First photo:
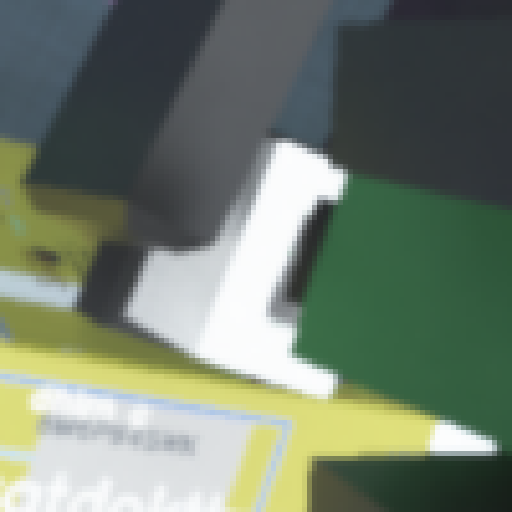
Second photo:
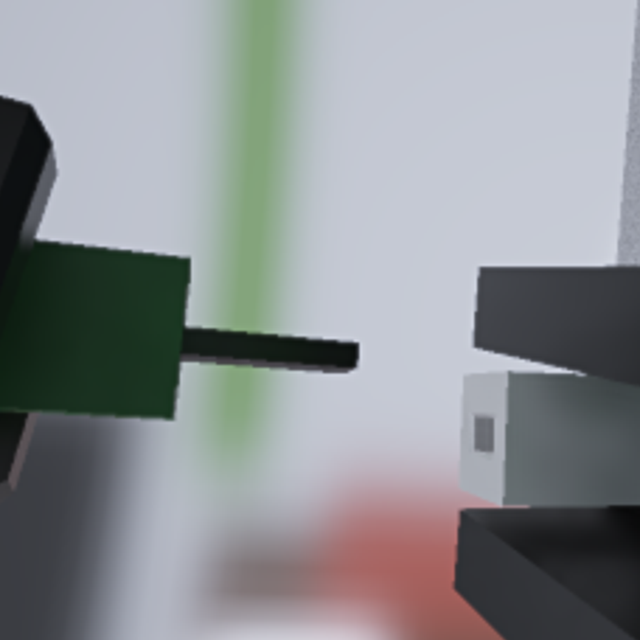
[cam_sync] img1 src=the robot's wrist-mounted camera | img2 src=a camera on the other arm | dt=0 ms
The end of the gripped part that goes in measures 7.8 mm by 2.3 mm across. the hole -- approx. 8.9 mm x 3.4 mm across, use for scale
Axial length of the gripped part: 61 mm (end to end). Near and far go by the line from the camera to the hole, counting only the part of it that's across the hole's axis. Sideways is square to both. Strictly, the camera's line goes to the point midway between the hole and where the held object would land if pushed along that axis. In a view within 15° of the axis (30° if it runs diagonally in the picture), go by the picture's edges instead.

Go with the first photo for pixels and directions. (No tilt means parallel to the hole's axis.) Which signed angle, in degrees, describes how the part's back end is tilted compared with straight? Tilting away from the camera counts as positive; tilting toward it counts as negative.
-2°
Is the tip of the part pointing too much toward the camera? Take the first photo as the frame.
No
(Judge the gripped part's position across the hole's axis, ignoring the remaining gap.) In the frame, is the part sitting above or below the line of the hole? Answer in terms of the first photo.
Above
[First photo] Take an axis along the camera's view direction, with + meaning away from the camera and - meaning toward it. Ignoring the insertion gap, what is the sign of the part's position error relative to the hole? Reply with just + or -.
-
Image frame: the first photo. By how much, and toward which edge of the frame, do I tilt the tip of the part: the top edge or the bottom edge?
2° toward the top edge
